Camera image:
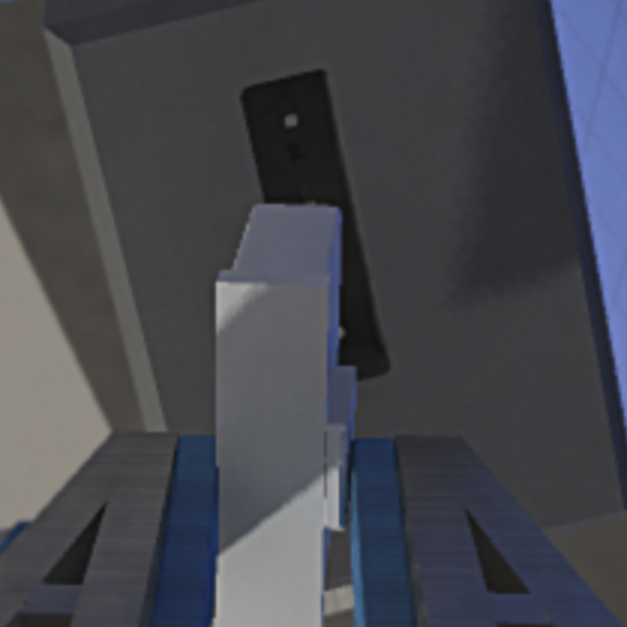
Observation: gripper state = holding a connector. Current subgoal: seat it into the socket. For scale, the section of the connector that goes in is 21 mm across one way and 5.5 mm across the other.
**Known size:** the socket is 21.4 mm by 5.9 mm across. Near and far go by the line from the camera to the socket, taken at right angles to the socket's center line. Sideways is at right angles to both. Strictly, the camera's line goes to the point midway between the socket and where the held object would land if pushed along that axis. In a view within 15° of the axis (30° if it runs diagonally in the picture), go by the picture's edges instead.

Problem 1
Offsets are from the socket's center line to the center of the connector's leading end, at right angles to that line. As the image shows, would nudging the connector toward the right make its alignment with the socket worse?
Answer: No
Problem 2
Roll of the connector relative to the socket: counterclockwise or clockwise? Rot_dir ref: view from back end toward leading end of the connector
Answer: clockwise
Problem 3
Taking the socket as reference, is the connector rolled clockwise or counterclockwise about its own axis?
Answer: clockwise
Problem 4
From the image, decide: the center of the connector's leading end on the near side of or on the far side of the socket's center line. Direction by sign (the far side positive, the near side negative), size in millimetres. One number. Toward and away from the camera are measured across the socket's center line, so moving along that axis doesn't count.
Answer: 5.2
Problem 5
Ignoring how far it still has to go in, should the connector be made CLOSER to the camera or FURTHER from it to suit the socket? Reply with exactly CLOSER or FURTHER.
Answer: CLOSER
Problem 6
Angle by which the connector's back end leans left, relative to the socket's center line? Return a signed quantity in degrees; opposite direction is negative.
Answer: 10.8
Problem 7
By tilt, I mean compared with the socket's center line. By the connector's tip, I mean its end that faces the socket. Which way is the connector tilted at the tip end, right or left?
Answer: Right
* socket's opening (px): [317, 234]
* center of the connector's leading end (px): [294, 362]
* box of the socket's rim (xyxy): [238, 66, 393, 393]
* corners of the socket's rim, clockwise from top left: [238, 88], [327, 66], [393, 373], [307, 393]
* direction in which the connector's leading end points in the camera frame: [0.12, -0.34, 0.93]
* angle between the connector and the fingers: 4.6 deg
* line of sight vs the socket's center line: 16.2 deg
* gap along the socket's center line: 7.4 mm
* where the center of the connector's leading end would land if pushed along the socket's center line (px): [282, 327]
